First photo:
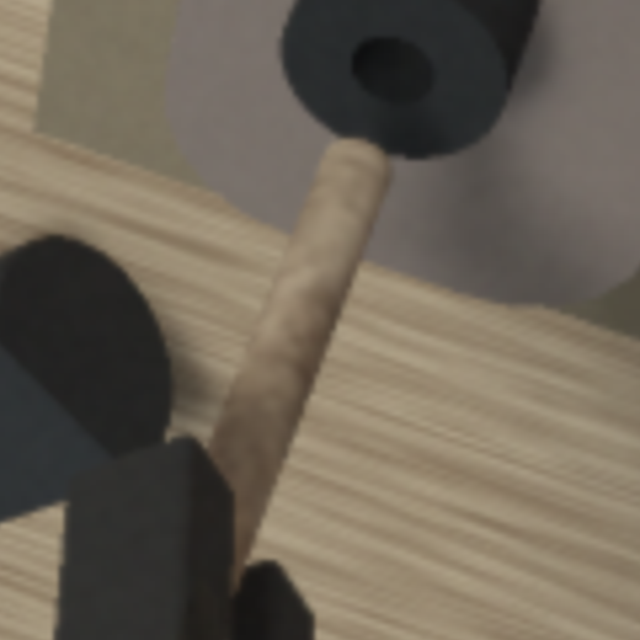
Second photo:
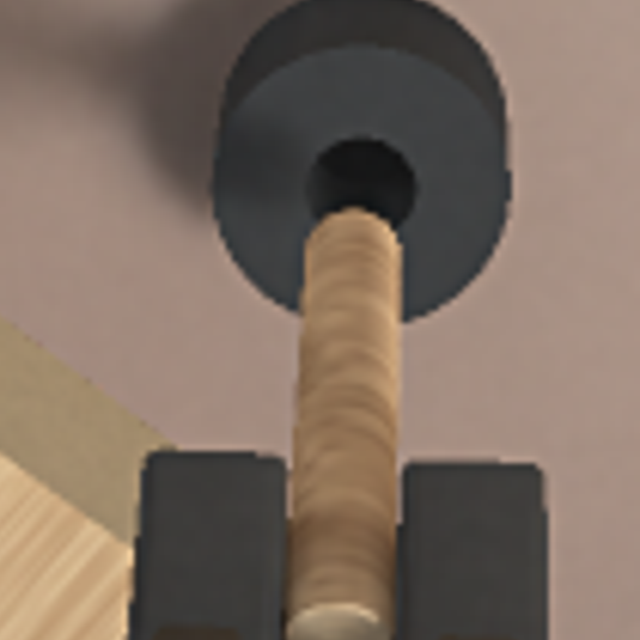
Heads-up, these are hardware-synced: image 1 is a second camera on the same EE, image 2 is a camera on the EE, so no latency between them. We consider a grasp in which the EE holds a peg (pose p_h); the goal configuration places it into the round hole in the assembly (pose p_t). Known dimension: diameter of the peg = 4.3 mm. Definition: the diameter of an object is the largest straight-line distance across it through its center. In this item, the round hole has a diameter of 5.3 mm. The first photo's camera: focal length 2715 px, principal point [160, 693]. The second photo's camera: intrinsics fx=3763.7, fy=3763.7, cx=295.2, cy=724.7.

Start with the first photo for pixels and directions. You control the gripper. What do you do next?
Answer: It's lined up and straight, so push it straight in.
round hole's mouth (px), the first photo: [392, 70]
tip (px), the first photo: [358, 164]
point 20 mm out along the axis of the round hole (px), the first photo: [301, 302]
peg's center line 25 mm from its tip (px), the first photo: [237, 475]
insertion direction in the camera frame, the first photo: [0.31, -0.79, 0.53]
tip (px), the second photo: [352, 253]
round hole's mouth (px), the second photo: [361, 190]
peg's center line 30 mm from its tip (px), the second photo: [341, 545]
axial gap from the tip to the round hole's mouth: 8.1 mm
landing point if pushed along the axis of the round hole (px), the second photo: [355, 189]
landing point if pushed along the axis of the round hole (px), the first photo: [394, 73]
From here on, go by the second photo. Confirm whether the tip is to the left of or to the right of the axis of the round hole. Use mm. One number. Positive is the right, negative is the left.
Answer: -0.3
